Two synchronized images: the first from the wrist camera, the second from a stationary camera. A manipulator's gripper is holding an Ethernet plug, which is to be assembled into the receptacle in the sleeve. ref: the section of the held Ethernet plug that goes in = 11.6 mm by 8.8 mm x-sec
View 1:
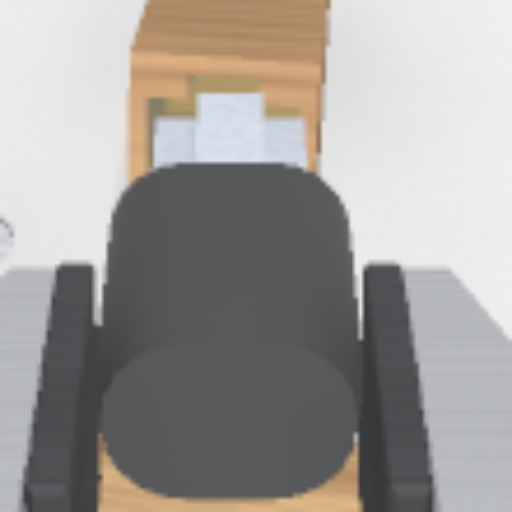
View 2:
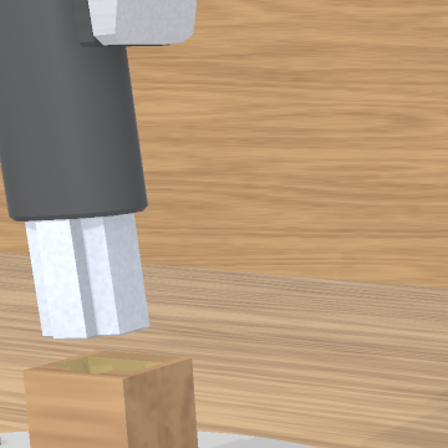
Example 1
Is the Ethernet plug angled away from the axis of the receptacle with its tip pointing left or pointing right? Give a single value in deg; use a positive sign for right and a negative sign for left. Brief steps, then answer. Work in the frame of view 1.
Tip at [230, 157]
30 mm back along its center line: [229, 327]
If it were straight, that would be at [196, 324]
The difference has a component of 33.2 px right
At about 14.68 px/mm, that's 33.2 / 14.68 = 2.3 mm
Its back end leans asin(2.3 / 30) = 4° that way, so its tip points left
=> -4
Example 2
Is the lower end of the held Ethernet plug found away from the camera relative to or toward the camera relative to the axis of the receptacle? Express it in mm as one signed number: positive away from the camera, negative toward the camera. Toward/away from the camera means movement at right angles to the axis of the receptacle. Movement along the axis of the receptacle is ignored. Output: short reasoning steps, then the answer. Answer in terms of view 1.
View 1: tip at [230, 157], receptacle at [221, 144]
View 2: tip at [96, 332], receptacle at [108, 364]
Let g be the gap along the axis, d the offset away from view 1's camera, and s the offset to the right in view 1
s ≈ 0.8 mm
In view 1 it looks 0.9 mm out along the axis: 0.38 g + 0.92 d - 0.01 s = 0.9
In view 2 it looks 4.1 mm out along the axis: 0.98 g + 0.13 d + 0.14 s = 4.1
Solving: g = 4.2 mm, d = -0.7 mm
=> -0.7
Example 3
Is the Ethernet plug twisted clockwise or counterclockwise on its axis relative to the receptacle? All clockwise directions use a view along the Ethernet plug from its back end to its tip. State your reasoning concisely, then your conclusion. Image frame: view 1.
Across its tip, its midline runs from [156, 157] to [303, 157]
Matched to the receptacle, that would run from [156, 154] to [303, 159]
So it's rolled about 2° counterclockwise
=> counterclockwise
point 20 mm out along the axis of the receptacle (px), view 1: [200, 246]
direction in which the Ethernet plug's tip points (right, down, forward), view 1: [0.00, -0.48, 0.88]
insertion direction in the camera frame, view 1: [0.08, -0.48, 0.88]
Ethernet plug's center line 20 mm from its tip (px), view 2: [73, 175]
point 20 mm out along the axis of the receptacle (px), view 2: [95, 208]
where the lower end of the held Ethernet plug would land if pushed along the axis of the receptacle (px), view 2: [99, 364]
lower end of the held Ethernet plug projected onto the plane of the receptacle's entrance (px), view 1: [233, 137]
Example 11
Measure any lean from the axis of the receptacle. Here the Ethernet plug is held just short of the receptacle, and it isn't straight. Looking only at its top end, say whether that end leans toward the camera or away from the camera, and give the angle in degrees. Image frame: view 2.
Away from the camera, 3°
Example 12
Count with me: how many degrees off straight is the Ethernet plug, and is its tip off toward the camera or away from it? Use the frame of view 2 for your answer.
3 degrees, toward the camera.
